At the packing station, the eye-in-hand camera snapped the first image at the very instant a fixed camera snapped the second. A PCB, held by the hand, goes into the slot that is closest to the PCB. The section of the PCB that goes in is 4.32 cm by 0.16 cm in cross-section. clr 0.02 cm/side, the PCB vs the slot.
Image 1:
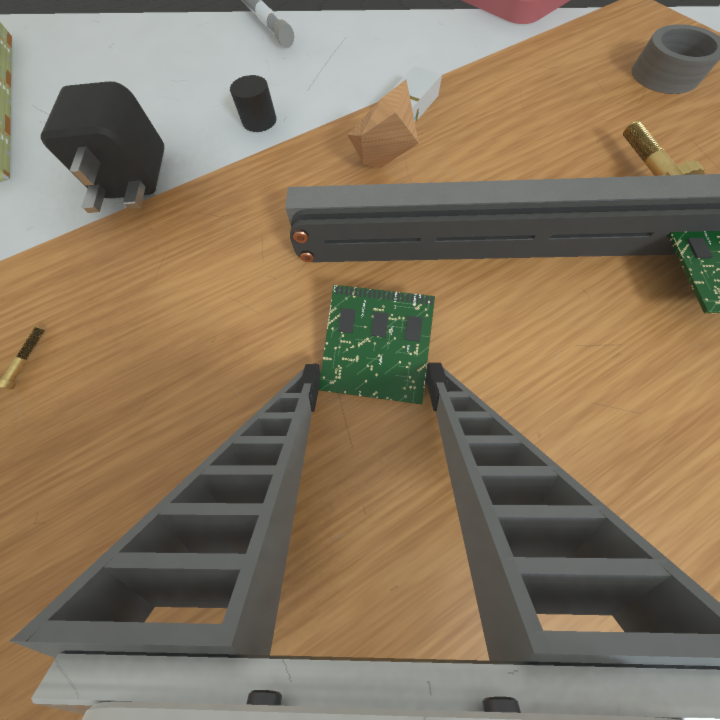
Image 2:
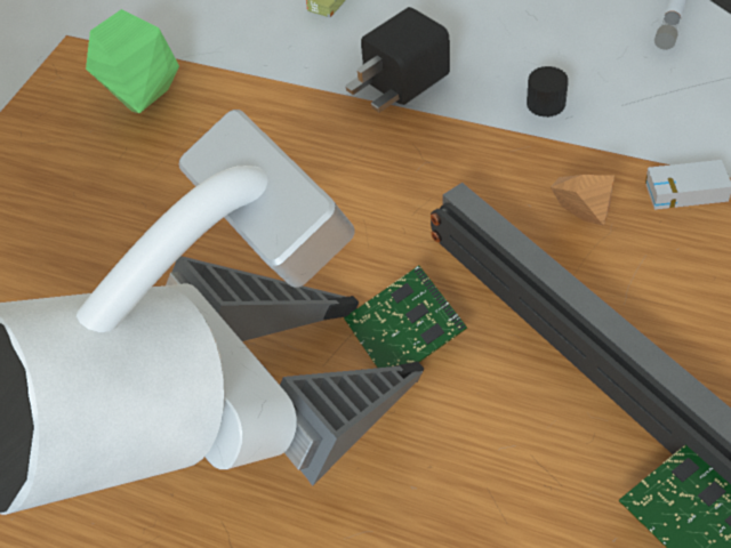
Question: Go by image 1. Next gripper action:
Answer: Tilt the PCB's rear end 9° to the right and 16° toward the viewer, pivoting on its leading end. Shift the PCB 5 mm to the left. Then push it straight in.
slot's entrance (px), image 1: x=371, y=241
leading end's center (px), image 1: x=383, y=290
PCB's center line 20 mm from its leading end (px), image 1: x=377, y=336
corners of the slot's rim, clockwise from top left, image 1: x=323, y=240, x=420, y=238, x=419, y=241, x=324, y=244
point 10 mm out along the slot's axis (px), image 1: x=371, y=259
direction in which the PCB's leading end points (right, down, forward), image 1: [0.13, -0.99, 0.07]
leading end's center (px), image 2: x=443, y=295
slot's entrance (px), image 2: x=478, y=261
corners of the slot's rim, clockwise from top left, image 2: x=449, y=234, x=508, y=287, x=508, y=290, x=449, y=237
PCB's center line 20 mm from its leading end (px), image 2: x=408, y=319
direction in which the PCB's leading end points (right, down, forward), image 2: [0.82, -0.57, 0.02]
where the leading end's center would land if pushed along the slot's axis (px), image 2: x=485, y=267
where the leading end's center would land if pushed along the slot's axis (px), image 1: x=382, y=240
